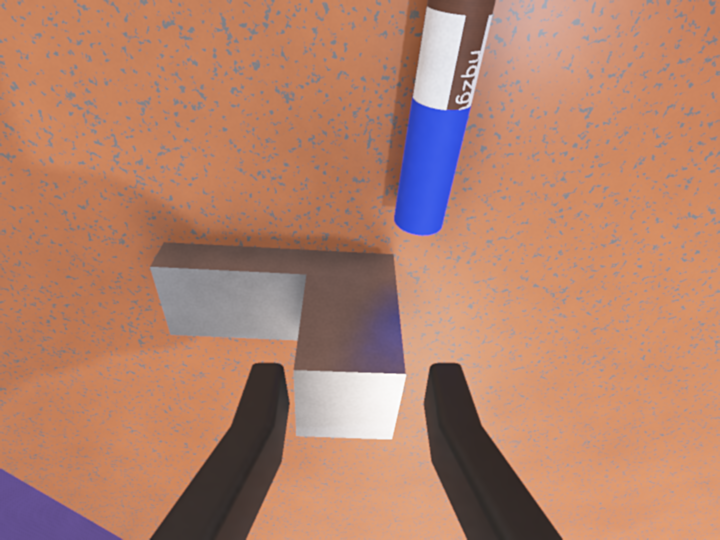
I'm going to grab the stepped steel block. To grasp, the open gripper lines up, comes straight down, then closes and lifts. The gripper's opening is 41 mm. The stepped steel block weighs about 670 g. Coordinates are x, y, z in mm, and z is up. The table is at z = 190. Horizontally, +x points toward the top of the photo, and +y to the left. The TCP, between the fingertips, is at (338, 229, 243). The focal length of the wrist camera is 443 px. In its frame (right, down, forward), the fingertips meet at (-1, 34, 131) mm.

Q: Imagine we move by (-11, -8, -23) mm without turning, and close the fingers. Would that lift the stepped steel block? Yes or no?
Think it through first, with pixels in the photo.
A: Open fingertips: (320, 348) and (437, 348)
Their height above the table: 30 mm
Way in: a finger hits the stepped steel block at (316, 427).
Answer: No

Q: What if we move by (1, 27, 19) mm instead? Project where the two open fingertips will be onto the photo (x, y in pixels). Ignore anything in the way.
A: (173, 444) and (331, 444)

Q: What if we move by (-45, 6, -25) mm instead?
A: (292, 400) and (394, 400)

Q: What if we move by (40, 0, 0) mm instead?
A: (269, 283) and (442, 283)

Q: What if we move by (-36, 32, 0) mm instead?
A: (205, 448) and (323, 448)
